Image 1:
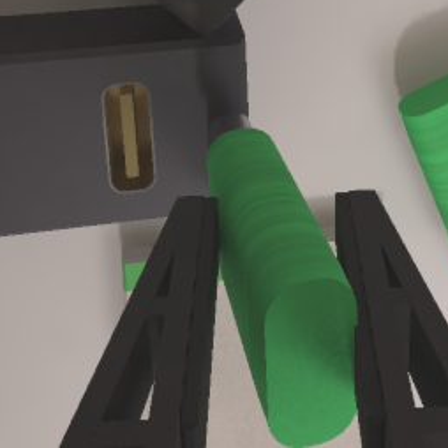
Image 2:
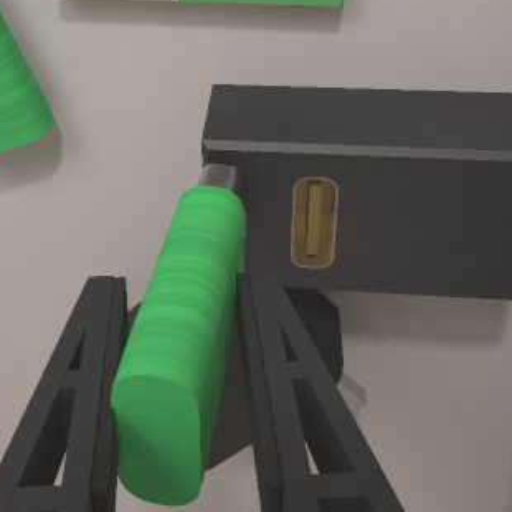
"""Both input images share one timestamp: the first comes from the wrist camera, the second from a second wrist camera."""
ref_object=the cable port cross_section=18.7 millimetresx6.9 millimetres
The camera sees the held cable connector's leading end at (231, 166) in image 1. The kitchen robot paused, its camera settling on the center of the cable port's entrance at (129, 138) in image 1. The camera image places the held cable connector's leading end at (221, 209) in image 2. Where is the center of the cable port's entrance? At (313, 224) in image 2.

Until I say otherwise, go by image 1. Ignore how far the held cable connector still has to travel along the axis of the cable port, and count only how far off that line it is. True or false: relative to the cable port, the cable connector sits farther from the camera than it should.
True
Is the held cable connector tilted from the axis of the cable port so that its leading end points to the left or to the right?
Left
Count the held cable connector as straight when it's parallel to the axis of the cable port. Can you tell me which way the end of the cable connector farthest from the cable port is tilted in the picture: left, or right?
Right
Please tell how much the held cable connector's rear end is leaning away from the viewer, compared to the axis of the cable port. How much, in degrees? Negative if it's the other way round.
0
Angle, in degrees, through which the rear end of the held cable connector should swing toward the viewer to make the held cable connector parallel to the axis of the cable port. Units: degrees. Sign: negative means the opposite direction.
0
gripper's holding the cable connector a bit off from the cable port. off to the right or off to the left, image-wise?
to the right
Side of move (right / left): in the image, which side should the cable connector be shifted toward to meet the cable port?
Left
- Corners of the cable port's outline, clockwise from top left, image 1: (102, 86), (146, 82), (154, 188), (112, 192)
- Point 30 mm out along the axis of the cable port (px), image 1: (126, 241)
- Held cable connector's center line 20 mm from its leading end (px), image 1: (258, 232)
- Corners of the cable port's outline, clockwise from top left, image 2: (295, 178), (336, 180), (331, 267), (292, 265)
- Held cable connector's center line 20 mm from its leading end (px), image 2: (199, 287)
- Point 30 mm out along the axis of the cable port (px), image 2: (320, 353)
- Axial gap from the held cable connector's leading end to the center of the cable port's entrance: 4 mm
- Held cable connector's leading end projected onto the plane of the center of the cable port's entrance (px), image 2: (223, 196)
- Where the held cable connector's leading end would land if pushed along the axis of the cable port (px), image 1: (229, 155)
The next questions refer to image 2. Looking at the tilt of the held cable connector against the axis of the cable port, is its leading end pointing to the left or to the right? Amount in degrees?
5 deg right
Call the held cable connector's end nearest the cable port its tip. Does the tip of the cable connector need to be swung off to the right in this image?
No.
